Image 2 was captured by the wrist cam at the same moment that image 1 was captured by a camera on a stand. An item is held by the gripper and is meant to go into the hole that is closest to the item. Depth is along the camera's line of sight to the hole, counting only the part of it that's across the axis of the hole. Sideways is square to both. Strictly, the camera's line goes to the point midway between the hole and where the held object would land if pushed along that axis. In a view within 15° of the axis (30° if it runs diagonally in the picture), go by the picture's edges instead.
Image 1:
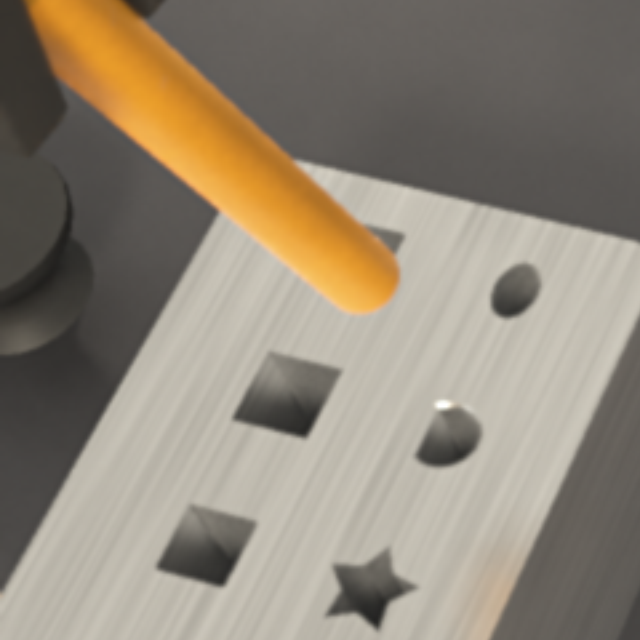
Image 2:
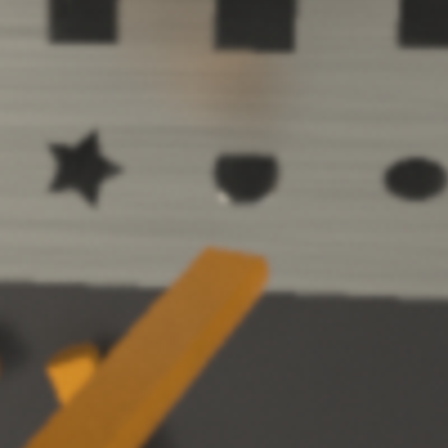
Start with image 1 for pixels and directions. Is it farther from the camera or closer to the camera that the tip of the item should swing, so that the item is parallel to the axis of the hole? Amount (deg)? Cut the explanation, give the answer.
12° closer
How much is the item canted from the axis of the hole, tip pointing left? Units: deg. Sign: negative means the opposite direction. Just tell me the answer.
-10
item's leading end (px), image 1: [363, 277]
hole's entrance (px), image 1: [444, 434]
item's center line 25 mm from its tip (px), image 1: [267, 194]
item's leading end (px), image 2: [233, 270]
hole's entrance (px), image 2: [246, 173]
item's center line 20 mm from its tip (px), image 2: [171, 343]
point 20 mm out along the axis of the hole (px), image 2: [239, 229]
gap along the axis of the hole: 32.8 mm
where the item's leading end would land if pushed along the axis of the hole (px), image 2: [246, 173]
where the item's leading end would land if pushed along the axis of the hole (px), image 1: [444, 435]
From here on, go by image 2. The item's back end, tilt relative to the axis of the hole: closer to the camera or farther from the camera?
farther
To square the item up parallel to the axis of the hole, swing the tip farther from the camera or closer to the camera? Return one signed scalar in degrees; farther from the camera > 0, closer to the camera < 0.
3
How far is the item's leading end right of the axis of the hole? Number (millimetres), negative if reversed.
-0.1
